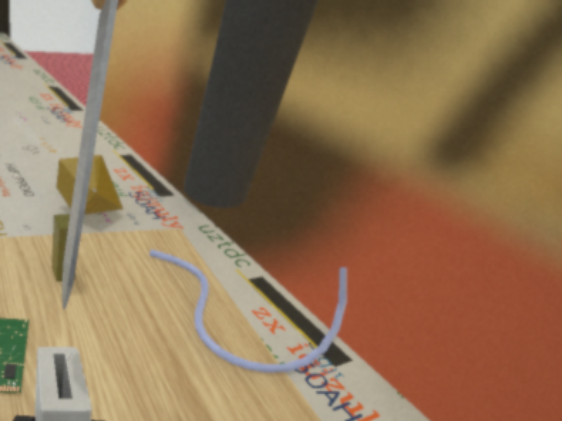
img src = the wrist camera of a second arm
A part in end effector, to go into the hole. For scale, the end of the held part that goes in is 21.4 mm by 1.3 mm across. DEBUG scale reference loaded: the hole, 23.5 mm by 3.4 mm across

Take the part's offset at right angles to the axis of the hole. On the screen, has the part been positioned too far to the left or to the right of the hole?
It has been positioned too far to the left.

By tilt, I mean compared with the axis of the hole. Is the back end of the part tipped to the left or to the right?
right

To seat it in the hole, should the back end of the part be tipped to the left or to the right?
left

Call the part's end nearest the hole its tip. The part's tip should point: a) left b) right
b

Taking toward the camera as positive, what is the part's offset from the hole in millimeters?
-5.5 mm

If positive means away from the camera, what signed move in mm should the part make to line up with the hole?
-5.5 mm
